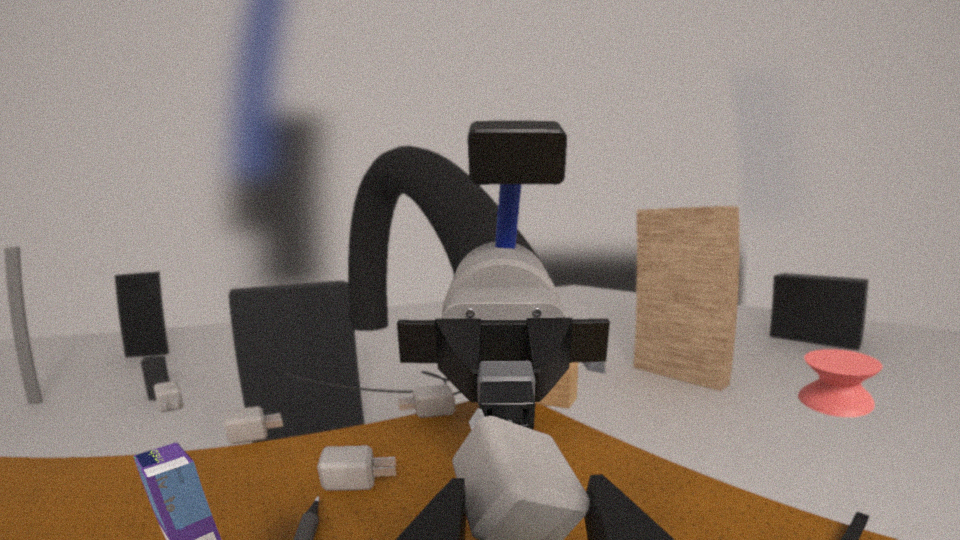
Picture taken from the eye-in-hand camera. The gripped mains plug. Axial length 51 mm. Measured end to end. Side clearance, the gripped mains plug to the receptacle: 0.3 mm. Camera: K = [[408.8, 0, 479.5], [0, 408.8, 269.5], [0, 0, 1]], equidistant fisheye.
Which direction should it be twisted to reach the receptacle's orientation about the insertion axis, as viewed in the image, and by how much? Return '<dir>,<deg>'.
counterclockwise,31
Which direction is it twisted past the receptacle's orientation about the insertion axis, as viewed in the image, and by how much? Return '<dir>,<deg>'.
clockwise,31
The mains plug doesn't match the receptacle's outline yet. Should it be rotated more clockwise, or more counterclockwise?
It should be rotated more counterclockwise.
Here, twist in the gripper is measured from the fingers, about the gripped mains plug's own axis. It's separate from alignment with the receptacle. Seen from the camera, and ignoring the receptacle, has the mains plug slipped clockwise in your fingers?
Yes
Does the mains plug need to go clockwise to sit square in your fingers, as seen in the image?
No
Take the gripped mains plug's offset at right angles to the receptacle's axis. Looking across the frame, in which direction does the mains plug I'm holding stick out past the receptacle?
To the left.
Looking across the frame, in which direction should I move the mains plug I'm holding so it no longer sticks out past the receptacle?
To the right.
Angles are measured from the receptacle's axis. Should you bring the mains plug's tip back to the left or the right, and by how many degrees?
The right, 14°
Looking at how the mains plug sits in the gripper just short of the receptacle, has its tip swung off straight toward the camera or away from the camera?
Its tip has swung 2° toward the camera.
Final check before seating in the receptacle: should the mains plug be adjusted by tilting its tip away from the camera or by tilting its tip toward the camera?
It should be adjusted by tilting its tip 2° away from the camera.
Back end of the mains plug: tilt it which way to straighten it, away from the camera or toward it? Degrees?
Toward the camera, 2°
